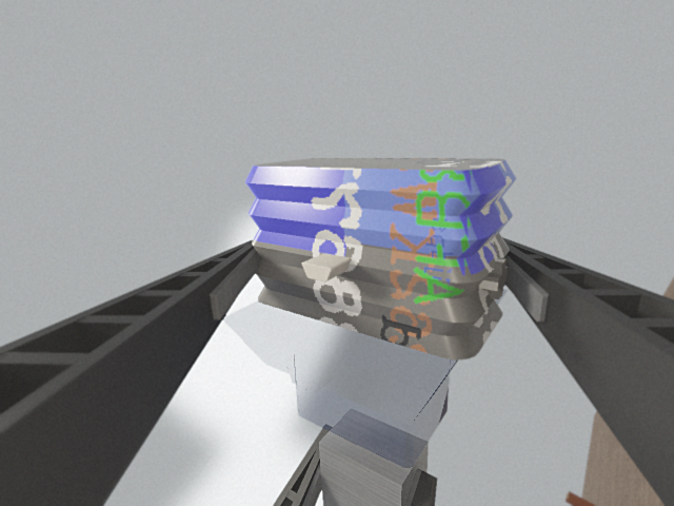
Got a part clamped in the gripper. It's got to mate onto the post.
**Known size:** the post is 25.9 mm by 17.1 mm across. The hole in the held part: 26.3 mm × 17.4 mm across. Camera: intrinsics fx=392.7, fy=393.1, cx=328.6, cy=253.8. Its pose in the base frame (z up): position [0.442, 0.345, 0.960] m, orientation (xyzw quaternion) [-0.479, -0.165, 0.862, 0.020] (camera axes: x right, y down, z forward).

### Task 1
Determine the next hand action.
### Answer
It's lined up and straight, so slide it straight on.
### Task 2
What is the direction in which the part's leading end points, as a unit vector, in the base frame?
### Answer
[-0.15, -0.97, -0.18]
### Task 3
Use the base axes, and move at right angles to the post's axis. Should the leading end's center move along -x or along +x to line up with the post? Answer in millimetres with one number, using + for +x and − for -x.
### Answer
-0.1
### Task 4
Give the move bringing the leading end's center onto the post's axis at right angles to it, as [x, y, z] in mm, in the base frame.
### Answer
[-0.1, 0.0, -0.1]
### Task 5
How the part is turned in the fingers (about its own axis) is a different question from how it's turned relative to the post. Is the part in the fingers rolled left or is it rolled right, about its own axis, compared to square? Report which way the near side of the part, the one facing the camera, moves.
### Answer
Left
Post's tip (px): x=373, y=441
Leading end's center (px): x=372, y=411
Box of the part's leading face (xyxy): [295, 370, 449, 471]
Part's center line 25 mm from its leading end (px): x=371, y=330
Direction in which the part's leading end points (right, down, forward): [0.04, 0.95, 0.30]
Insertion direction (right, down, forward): [0.04, 0.95, 0.30]
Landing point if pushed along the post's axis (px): x=372, y=441
